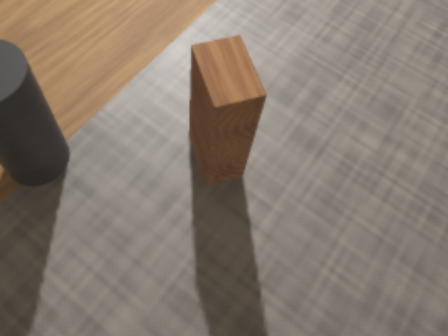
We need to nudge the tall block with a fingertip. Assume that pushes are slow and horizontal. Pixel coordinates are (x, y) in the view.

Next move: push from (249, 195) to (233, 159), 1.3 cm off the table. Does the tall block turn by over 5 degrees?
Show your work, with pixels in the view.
In the view, it goes mostly up.
The center of mass is at (220, 119). Projected to the push's height, it's at (216, 146).
The push's line passes right of the center of mass.
Pushing up, right of the center of mass, turns it counterclockwise.
Answer: Yes
